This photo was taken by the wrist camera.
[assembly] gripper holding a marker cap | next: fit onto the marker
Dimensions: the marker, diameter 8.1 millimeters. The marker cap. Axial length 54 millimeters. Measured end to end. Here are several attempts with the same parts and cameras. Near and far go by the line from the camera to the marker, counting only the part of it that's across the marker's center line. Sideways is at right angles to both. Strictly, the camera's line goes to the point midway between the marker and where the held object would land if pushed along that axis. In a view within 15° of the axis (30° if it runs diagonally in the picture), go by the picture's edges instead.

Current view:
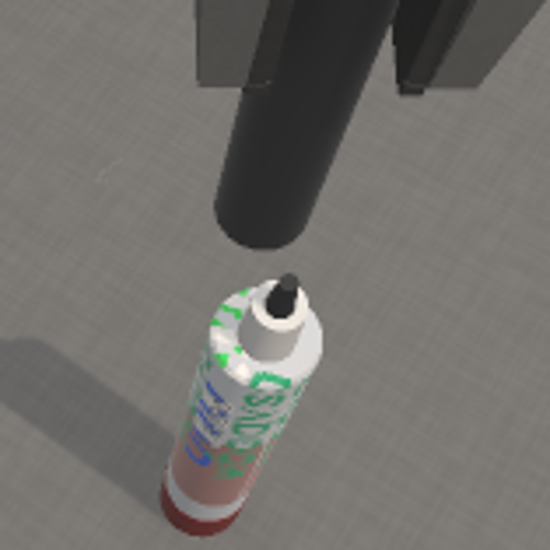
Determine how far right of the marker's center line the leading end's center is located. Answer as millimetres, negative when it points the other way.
-6.0
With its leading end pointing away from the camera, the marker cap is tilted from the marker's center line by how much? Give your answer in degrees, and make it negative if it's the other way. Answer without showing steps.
+2
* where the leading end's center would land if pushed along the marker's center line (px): [245, 257]

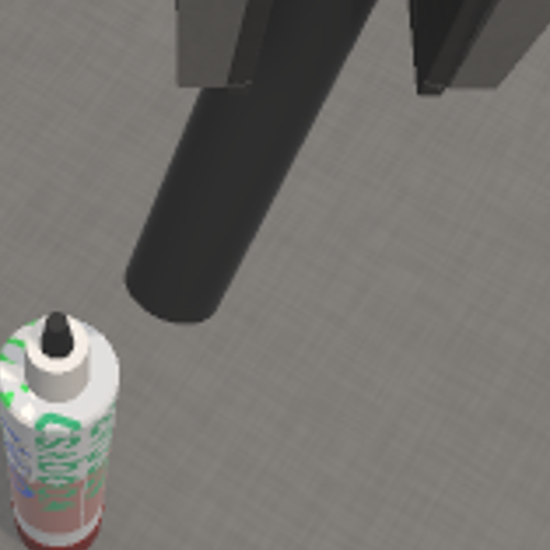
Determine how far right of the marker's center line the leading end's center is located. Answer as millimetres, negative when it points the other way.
+12.1
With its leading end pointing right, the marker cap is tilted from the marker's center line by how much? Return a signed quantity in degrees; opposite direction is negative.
-12
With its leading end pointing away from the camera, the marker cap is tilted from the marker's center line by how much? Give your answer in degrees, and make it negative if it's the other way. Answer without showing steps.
-22
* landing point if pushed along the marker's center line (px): [169, 298]

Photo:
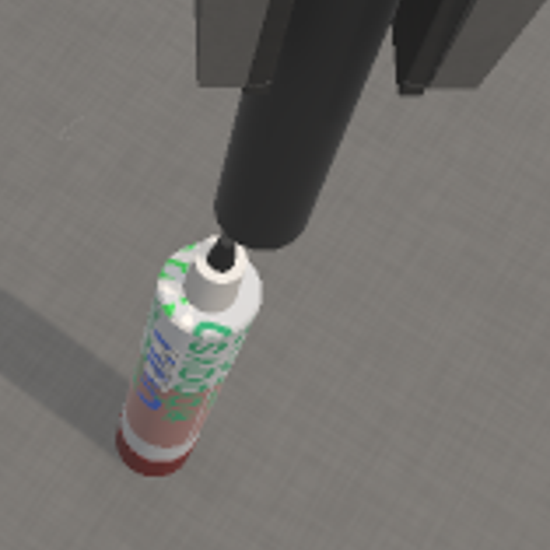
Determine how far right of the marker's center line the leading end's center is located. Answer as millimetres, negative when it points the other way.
+2.4
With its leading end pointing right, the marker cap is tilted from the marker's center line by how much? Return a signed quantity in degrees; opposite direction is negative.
+2
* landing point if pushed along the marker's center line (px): [228, 289]

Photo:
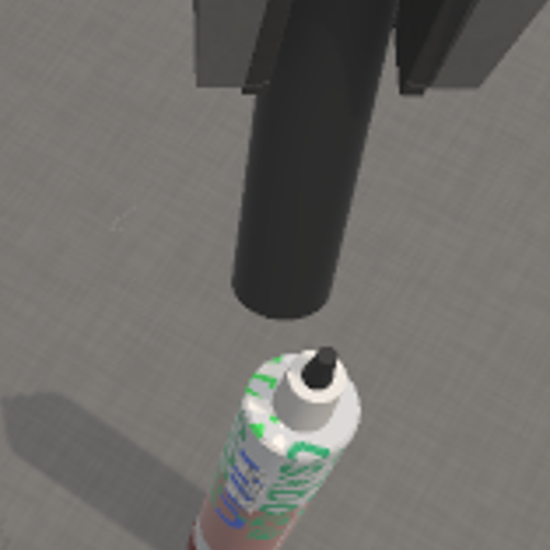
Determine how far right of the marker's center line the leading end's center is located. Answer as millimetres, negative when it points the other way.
-8.0
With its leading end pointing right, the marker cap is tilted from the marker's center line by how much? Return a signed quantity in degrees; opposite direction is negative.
+8
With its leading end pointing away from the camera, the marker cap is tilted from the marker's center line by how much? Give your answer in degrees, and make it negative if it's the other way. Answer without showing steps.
-12
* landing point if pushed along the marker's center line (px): [262, 334]

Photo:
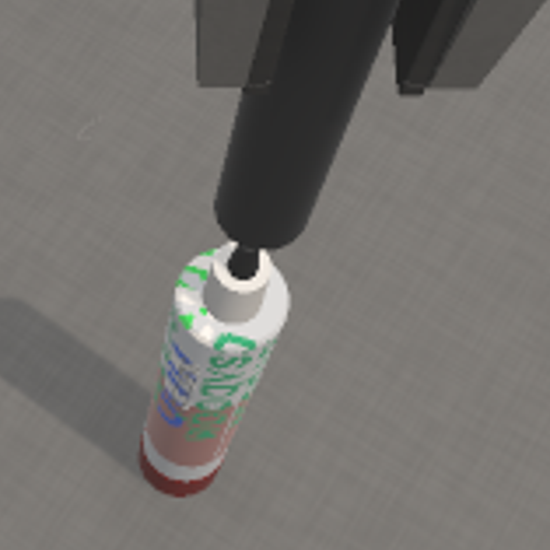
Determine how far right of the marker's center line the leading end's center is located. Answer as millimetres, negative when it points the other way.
0.0
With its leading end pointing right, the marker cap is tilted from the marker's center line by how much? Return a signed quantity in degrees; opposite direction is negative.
0
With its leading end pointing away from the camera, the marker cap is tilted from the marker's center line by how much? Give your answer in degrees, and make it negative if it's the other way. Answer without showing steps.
0
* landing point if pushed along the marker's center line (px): [250, 243]

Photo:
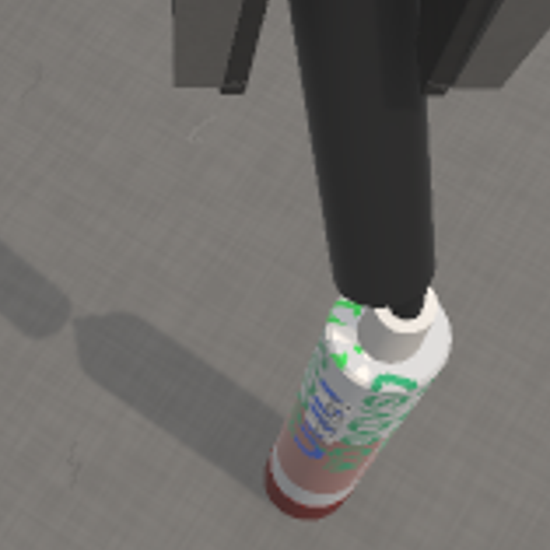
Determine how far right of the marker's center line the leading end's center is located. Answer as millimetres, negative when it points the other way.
-3.9
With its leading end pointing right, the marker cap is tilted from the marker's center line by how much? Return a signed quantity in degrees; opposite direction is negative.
+20
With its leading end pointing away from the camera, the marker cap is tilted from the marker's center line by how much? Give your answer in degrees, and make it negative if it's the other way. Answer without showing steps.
-8
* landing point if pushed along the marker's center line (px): [378, 281]

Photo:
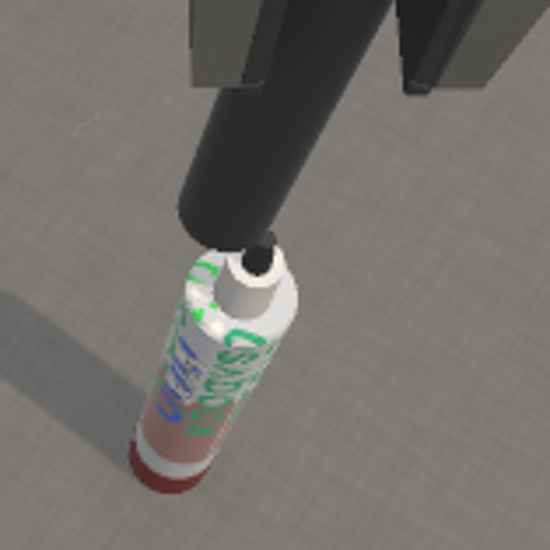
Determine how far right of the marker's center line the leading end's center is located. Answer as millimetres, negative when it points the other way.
-5.9
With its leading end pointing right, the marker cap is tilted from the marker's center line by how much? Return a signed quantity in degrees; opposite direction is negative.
-3
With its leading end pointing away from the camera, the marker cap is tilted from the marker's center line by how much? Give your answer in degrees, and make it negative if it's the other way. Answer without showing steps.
-1
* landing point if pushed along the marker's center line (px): [210, 250]

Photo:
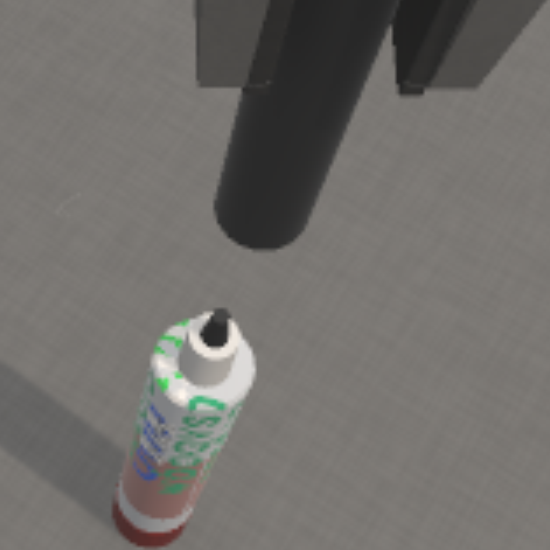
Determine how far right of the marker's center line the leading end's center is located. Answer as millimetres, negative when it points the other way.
+0.1
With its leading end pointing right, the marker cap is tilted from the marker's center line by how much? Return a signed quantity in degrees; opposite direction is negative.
+1
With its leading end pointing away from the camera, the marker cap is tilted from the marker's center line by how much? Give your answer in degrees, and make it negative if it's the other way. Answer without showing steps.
+4
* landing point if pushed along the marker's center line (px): [221, 317]
